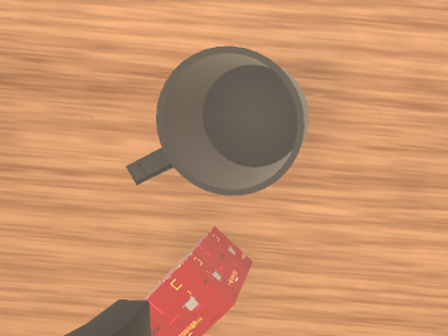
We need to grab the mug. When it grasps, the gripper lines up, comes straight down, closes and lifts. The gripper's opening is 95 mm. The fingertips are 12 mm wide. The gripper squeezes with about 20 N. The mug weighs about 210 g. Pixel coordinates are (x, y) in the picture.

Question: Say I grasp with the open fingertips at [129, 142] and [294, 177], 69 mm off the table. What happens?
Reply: It's held firmly, and lifts cleanly.
